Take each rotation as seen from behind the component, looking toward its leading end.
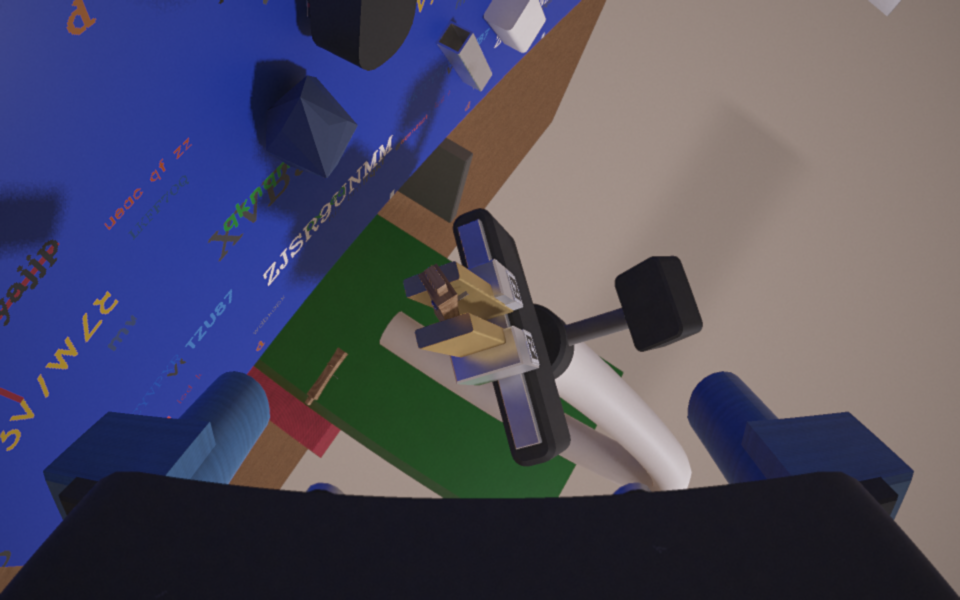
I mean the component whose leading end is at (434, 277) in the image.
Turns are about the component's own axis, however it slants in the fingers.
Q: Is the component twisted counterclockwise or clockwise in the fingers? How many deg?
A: clockwise, 19°
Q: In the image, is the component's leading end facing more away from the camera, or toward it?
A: toward
